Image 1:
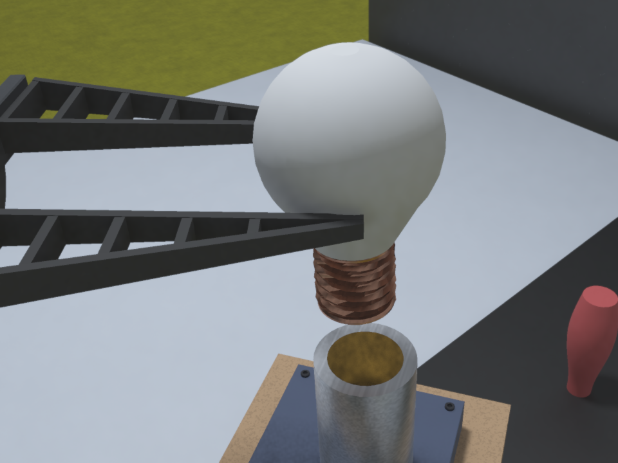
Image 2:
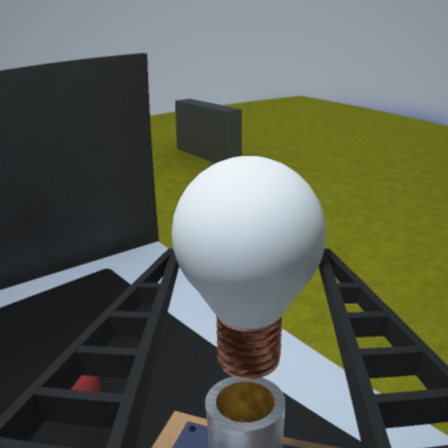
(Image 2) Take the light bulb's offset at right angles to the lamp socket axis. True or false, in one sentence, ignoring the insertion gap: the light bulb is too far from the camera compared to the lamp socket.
False, it is not too far from the camera.

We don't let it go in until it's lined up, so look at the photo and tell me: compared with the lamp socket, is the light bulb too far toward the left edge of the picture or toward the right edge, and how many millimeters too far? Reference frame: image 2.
Toward the right edge, 1.7 mm

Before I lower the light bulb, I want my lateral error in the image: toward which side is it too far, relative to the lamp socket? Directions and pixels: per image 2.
The right.
